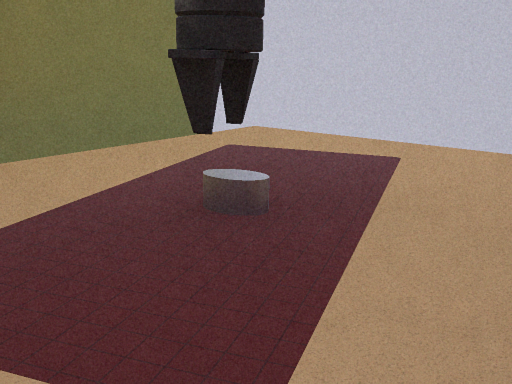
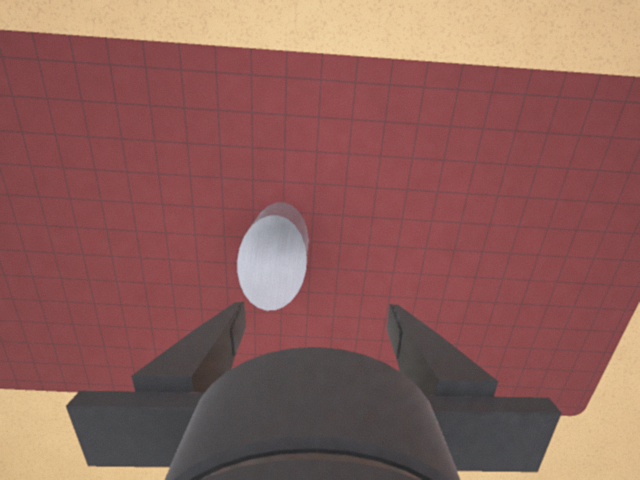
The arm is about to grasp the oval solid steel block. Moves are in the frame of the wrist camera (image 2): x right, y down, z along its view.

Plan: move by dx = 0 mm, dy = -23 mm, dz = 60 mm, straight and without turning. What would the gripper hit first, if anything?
The oval solid steel block

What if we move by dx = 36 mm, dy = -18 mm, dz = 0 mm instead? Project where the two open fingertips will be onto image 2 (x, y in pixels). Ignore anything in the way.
(321, 276) and (463, 278)

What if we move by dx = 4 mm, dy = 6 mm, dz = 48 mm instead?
(270, 304) and (376, 306)

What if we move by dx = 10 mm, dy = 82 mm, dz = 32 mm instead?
(276, 443) and (392, 444)

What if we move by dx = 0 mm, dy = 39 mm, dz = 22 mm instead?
(255, 375) and (378, 377)

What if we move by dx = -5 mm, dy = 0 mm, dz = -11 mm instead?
(228, 320) and (382, 322)

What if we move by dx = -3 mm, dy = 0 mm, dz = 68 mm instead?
(264, 290) and (361, 291)
